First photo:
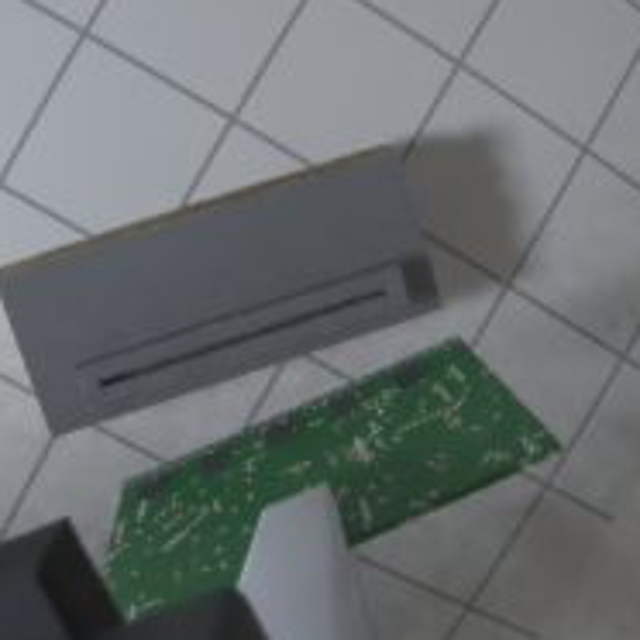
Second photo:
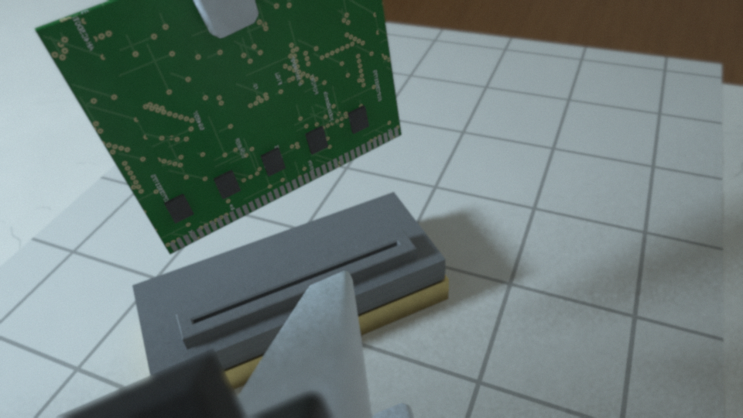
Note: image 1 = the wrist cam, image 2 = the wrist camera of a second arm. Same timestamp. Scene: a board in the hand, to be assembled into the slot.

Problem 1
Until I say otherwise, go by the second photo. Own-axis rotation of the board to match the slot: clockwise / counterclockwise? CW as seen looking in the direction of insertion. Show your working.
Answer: Across its leading end, its midline runs from [175, 250] to [396, 136]
Matched to the slot, that would run from [171, 240] to [403, 143]
So it's rolled about 7° counterclockwise
=> clockwise
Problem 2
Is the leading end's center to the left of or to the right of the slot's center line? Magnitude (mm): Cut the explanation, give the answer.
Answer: 3.7 mm right
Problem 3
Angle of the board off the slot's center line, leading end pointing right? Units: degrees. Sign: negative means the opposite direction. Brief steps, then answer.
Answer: Leading end at [292, 190]
50 mm back along its center line: [240, 37]
If it were straight, that would be at [258, 32]
The difference has a component of 18.8 px left
At about 4.24 px/mm, that's 18.8 / 4.24 = 4.4 mm
Its back end leans asin(4.4 / 50) = 5° that way, so its leading end points right
=> +5
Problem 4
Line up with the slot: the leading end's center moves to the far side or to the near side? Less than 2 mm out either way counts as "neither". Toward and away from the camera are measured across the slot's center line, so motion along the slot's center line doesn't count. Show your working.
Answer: The second photo: leading end at [292, 190], slot at [300, 279]
The first photo: leading end at [290, 412], slot at [245, 337]
Let g be the gap along the axis, d the offset away from the second photo's camera, and s the offset to the right in the second photo
s ≈ 3.7 mm
In the second photo it looks 26.3 mm out along the axis: 0.66 g + 0.75 d - 0.01 s = 26.3
In the first photo it looks 18.5 mm out along the axis: 0.24 g - 0.92 d + 0.32 s = 18.5
Solving: g = 47.3 mm, d = -6.5 mm
=> far side
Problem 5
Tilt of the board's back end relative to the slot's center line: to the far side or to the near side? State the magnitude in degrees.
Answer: 1° to the near side
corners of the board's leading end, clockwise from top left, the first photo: [131, 477], [449, 337], [452, 344], [134, 483]
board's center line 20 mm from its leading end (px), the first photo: [297, 444]
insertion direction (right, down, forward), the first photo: [-0.18, -0.16, 0.97]
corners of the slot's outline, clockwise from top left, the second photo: [196, 317], [393, 242], [395, 245], [197, 321]
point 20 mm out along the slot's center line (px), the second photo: [291, 241]
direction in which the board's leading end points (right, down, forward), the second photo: [0.15, 0.70, 0.70]
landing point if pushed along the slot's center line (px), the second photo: [313, 291]
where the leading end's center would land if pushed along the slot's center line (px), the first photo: [262, 360]
